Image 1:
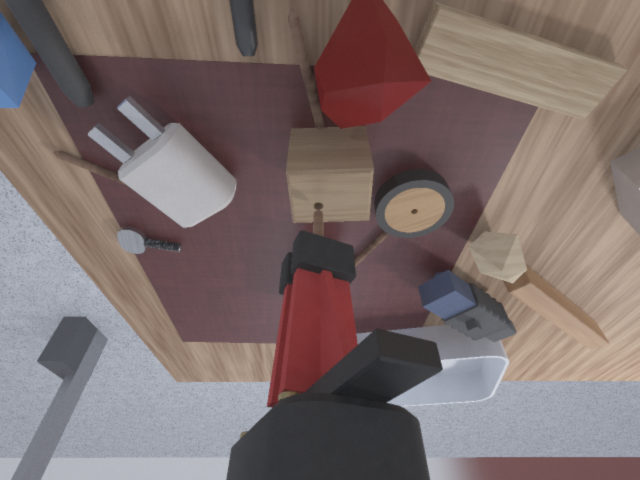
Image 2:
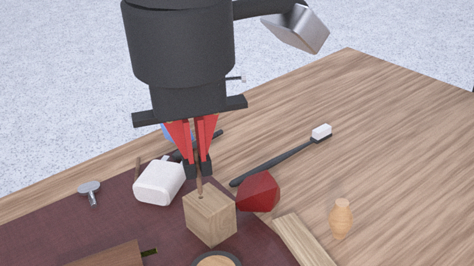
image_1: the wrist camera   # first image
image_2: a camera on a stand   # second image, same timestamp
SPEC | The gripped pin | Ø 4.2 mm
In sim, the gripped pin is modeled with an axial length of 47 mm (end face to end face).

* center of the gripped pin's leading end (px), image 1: (318, 210)
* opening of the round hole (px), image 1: (318, 206)
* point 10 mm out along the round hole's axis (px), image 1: (318, 221)
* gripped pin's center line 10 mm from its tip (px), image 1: (318, 226)
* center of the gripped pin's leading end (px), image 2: (200, 194)
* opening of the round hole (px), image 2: (200, 197)
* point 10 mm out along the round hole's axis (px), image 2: (199, 188)
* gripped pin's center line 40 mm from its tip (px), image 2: (195, 156)
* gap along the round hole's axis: 3 mm
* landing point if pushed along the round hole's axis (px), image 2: (200, 197)
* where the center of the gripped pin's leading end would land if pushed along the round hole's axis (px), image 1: (318, 206)
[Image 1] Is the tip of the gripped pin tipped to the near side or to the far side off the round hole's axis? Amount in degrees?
0°
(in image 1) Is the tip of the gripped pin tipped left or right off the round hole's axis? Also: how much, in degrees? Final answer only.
0°
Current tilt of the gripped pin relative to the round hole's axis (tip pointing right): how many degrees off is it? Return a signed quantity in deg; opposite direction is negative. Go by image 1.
0
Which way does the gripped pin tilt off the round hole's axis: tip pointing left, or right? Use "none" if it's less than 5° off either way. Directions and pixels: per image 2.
none
